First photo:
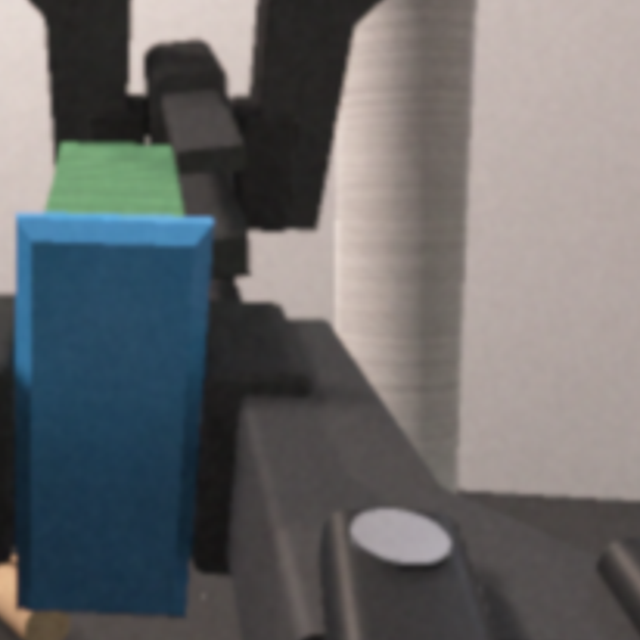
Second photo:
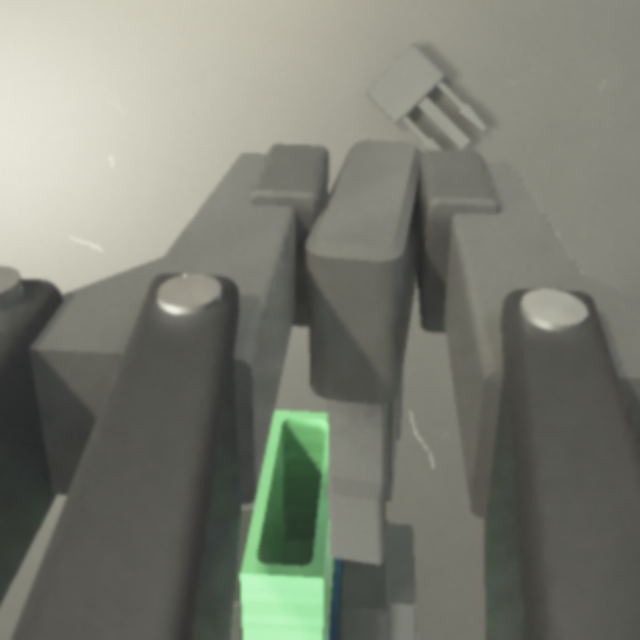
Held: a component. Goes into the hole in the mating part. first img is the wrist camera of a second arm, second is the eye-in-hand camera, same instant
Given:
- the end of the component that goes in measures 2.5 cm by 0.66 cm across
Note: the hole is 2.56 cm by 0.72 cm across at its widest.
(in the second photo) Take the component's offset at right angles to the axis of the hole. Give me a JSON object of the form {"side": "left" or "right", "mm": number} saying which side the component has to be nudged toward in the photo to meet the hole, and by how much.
{"side": "left", "mm": 10.2}
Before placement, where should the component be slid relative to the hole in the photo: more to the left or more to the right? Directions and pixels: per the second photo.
It should be slid more to the left.
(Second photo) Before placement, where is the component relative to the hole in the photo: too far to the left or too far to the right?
It's too far to the right.
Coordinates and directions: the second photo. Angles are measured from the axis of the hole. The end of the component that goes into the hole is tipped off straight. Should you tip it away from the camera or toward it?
toward
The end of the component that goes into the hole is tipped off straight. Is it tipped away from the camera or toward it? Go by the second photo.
away
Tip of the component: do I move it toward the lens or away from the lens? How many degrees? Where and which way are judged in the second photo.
Toward the lens, 2°
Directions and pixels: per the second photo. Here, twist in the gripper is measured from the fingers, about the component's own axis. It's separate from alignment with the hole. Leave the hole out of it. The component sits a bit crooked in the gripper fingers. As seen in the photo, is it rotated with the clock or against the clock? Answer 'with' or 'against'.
with
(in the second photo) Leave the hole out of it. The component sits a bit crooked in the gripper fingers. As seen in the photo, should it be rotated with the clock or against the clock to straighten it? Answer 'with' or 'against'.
against
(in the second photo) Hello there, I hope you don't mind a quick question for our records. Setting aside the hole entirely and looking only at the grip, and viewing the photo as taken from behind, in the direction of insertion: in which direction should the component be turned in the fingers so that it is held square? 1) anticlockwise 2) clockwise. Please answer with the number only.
1
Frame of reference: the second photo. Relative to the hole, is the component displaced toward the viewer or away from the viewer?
Toward the viewer
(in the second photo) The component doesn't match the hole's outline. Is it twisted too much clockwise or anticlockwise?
clockwise
